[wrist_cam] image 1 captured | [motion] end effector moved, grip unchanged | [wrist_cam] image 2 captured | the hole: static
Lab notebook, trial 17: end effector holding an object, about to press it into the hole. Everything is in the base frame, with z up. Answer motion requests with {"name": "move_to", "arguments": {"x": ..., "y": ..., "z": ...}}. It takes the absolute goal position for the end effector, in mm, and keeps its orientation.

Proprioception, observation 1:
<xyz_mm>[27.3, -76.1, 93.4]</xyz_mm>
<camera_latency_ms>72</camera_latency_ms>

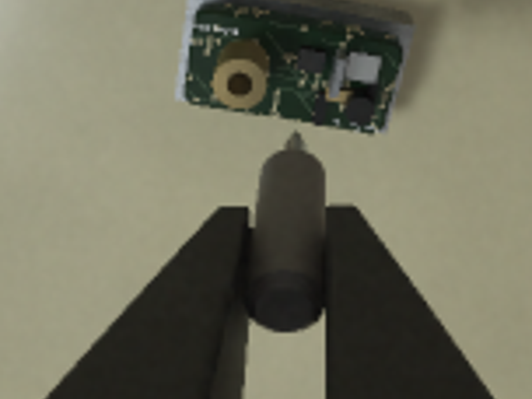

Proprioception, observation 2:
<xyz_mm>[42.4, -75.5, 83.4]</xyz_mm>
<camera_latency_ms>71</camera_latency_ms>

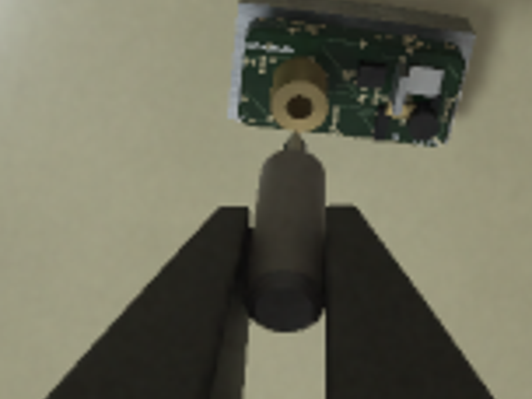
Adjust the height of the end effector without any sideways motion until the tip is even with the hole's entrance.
{"name": "move_to", "arguments": {"x": 42.4, "y": -75.5, "z": 75.7}}
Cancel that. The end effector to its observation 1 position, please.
{"name": "move_to", "arguments": {"x": 27.3, "y": -76.1, "z": 93.4}}
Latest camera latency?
71 ms
